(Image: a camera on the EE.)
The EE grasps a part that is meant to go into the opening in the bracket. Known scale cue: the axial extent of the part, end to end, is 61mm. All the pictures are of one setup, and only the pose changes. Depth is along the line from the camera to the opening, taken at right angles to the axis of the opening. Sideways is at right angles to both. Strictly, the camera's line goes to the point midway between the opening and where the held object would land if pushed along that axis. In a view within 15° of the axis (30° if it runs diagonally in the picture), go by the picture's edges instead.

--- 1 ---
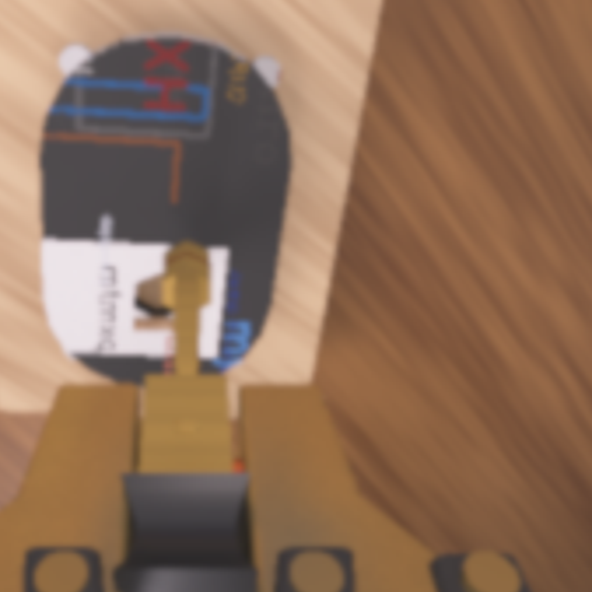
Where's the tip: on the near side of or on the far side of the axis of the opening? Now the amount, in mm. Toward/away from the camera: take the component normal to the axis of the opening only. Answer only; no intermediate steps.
near side, 10 mm
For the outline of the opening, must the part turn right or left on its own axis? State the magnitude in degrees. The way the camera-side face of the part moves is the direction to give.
right, 4°
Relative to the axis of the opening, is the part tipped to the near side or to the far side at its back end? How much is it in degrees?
far side, 6°
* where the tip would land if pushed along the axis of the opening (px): [186, 247]
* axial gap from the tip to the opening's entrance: 5 mm

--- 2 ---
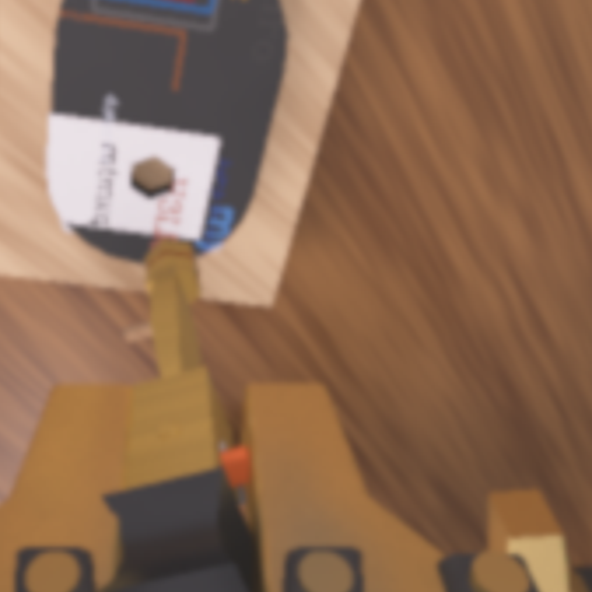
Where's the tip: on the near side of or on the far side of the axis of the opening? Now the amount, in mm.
0 mm
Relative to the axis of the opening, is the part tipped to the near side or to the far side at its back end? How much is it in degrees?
far side, 1°
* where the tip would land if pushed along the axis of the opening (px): [172, 180]
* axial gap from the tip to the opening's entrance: 27 mm

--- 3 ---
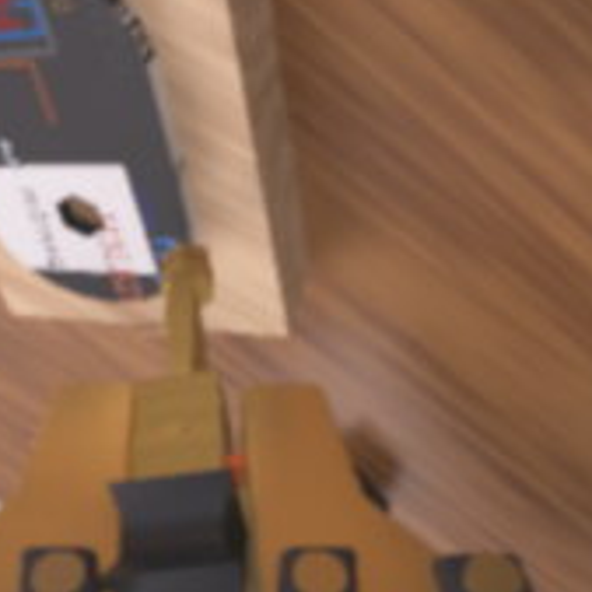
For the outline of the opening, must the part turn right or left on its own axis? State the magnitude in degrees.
left, 1°
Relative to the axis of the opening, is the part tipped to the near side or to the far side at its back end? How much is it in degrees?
near side, 16°
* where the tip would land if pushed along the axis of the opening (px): [195, 246]
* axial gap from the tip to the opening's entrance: 4 mm

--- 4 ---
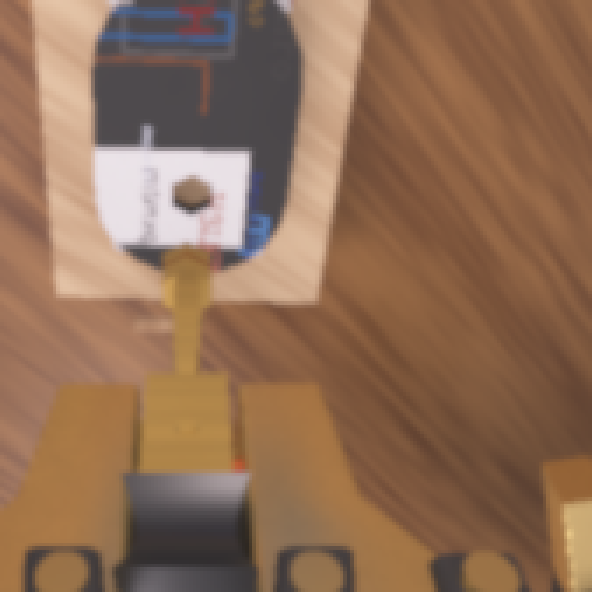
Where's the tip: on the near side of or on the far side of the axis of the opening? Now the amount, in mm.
near side, 7 mm
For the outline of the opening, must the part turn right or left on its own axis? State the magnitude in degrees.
right, 2°
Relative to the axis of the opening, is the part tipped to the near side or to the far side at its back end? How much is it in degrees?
0°
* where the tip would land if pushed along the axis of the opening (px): [186, 165]
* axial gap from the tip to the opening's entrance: 35 mm

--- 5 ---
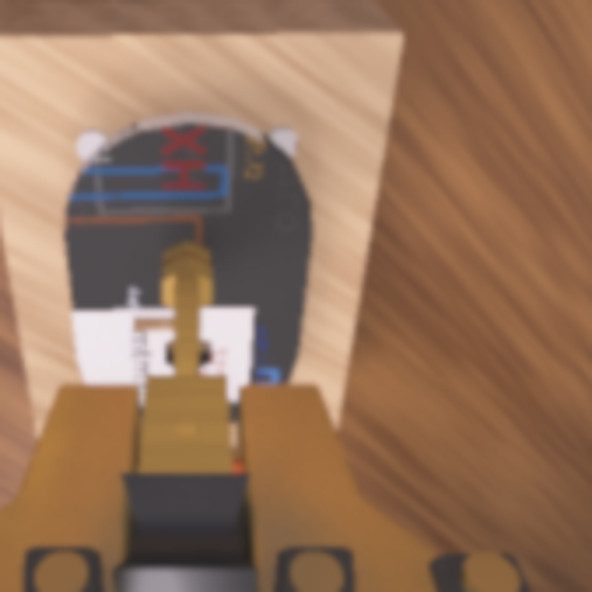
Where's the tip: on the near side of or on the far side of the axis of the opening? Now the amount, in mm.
near side, 21 mm
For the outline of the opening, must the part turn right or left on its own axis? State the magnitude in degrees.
0°
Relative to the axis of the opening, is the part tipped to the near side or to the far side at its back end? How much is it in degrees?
0°
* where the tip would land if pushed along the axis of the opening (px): [186, 258]
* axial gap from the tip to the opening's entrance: 1 mm

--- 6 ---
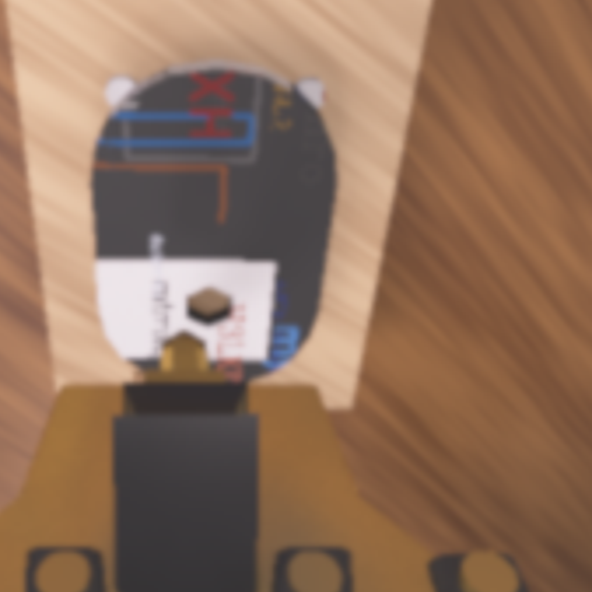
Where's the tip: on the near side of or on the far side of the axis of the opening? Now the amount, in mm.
far side, 2 mm
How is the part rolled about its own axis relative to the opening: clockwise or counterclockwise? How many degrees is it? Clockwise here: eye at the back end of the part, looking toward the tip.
counterclockwise, 1°
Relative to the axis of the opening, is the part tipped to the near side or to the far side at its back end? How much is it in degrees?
near side, 28°
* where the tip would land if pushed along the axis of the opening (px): [184, 314]
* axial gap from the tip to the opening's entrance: 11 mm

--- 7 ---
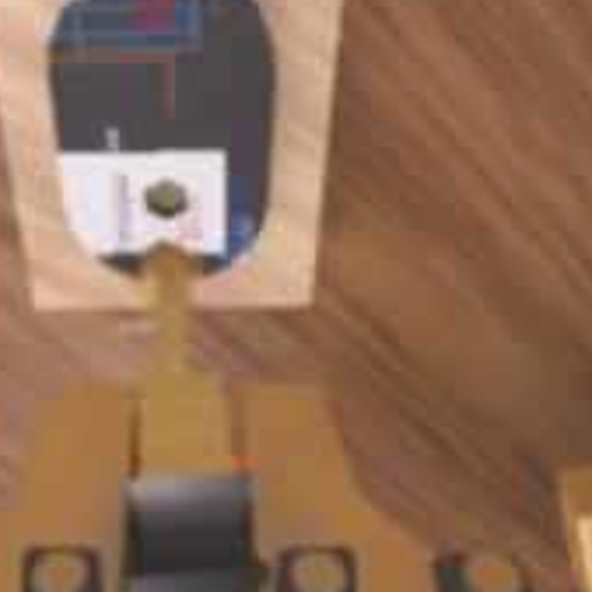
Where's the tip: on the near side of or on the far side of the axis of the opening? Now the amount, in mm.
near side, 4 mm
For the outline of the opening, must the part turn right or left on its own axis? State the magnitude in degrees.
left, 1°
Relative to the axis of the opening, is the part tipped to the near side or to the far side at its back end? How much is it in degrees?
0°
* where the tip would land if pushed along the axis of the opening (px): [166, 180]
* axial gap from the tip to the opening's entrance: 26 mm
